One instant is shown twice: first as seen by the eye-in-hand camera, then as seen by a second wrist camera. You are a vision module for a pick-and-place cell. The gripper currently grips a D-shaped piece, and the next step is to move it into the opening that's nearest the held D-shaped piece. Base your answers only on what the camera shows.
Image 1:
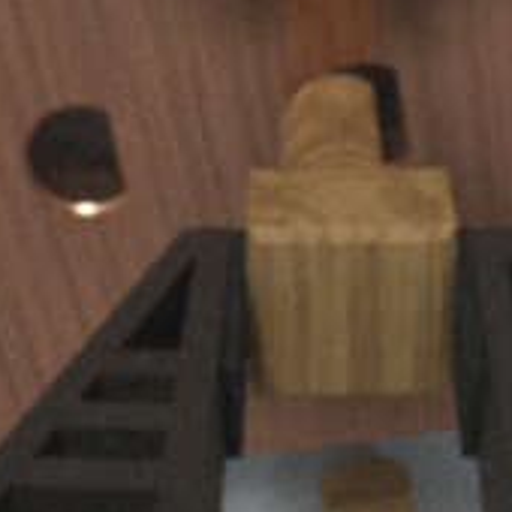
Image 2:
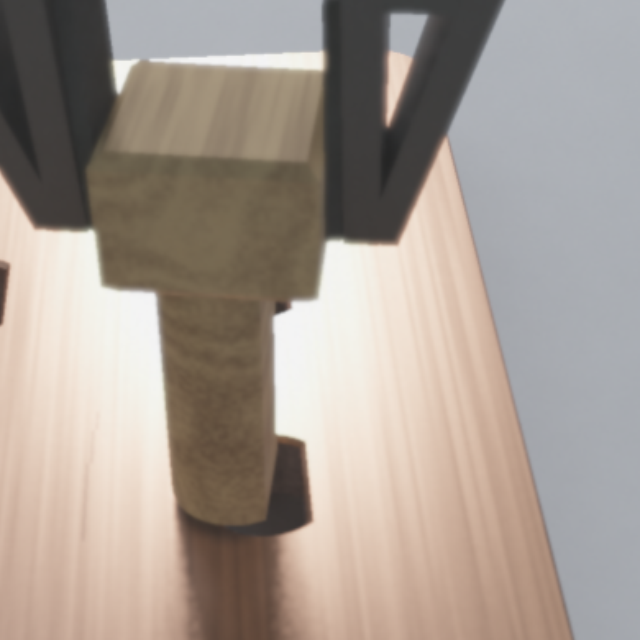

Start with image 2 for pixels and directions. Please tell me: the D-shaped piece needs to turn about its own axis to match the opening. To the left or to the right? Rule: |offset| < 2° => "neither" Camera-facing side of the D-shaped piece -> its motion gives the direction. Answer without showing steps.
right

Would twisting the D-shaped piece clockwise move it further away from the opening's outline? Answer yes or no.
Yes

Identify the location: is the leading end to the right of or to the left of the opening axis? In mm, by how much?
3 mm left

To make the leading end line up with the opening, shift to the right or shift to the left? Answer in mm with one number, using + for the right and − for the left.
3

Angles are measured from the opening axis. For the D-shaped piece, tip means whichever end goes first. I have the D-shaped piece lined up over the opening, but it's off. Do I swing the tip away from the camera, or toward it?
Away from the camera.

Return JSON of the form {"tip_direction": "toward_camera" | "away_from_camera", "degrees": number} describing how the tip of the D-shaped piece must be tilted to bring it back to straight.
{"tip_direction": "away_from_camera", "degrees": 4}

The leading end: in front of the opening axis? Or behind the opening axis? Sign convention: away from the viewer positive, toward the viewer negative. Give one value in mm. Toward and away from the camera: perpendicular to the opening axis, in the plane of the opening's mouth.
0

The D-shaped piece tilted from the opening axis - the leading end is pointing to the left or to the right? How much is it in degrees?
2° left
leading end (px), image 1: [338, 127]
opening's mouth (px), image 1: [365, 120]
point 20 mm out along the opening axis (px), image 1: [372, 229]
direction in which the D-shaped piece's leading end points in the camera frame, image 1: [-0.02, -0.36, 0.93]
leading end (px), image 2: [235, 481]
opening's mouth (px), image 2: [265, 483]
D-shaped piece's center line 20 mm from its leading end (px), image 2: [226, 293]
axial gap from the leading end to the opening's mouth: 1 mm
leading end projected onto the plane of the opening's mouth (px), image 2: [235, 485]
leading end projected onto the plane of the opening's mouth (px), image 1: [338, 124]

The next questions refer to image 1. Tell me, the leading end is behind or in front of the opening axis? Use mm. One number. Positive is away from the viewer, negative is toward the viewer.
0
